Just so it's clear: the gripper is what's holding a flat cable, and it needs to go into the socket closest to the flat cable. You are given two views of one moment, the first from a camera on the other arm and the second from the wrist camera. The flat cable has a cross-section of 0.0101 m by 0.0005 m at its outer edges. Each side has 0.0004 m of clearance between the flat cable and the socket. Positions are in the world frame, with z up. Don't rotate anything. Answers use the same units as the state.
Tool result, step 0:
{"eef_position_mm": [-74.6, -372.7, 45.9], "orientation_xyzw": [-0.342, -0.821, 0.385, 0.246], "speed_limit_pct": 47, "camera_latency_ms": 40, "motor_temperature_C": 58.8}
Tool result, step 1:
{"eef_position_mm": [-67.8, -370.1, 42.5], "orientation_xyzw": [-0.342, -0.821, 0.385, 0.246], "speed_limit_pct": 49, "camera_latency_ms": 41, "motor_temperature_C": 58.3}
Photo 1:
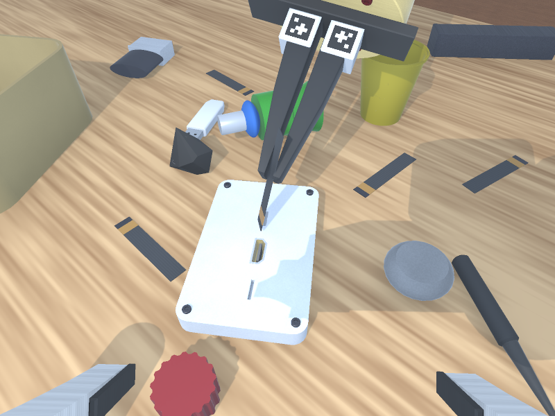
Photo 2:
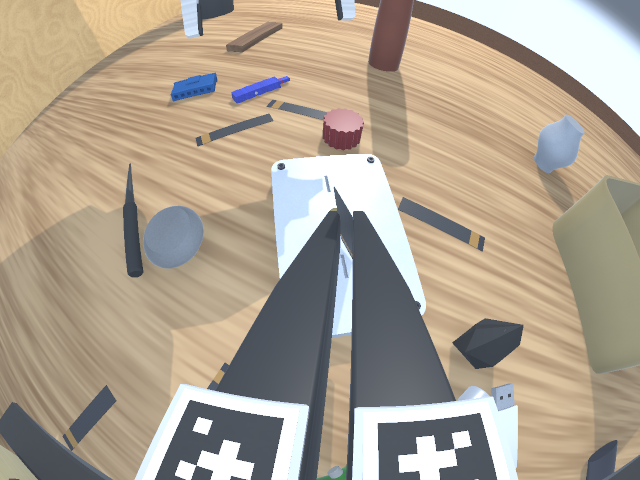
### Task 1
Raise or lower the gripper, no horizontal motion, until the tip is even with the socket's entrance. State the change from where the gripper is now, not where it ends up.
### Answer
[0.0, 0.0, -1.9]
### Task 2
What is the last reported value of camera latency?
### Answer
41 ms
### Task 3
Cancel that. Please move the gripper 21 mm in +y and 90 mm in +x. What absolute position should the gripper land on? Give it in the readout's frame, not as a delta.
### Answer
[22.2, -349.1, 42.5]
